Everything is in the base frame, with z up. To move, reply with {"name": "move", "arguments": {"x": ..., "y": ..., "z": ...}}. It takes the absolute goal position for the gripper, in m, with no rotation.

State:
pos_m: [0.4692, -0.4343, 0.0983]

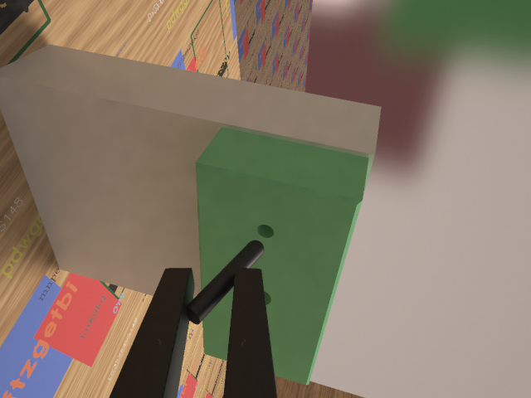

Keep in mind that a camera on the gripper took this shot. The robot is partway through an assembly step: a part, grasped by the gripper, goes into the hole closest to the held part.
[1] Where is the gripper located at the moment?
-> [0.4692, -0.4343, 0.0983]
